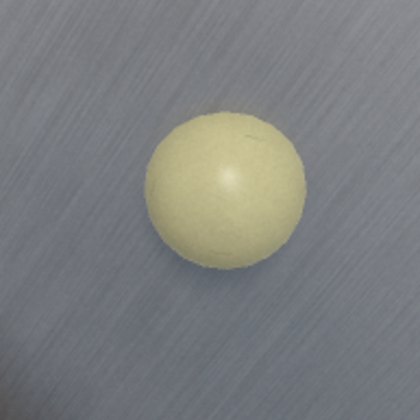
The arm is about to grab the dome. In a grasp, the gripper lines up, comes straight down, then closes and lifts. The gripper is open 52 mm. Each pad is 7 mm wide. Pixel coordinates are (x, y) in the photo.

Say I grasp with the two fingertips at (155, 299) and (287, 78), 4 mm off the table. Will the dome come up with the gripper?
Yes.
